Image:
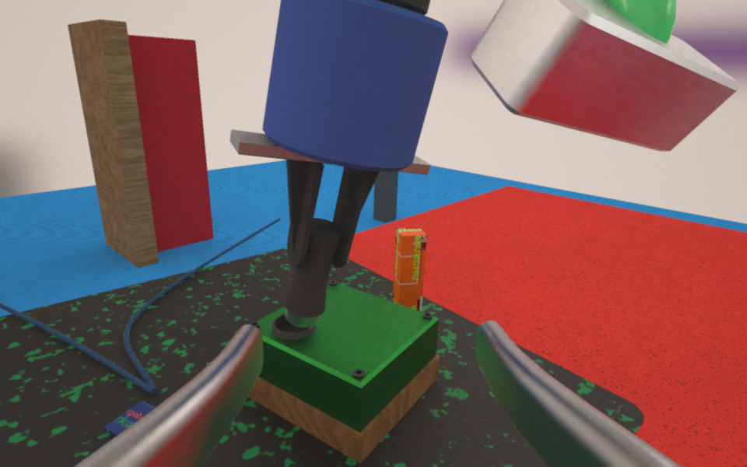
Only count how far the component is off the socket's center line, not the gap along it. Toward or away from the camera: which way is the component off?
Toward the camera
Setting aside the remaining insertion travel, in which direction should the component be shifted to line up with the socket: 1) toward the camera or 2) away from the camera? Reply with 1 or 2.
2
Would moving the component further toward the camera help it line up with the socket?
No
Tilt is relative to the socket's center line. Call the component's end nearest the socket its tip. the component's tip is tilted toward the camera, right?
no
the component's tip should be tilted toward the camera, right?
yes
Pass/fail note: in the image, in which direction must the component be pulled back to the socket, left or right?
Left
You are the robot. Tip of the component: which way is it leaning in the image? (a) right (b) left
b
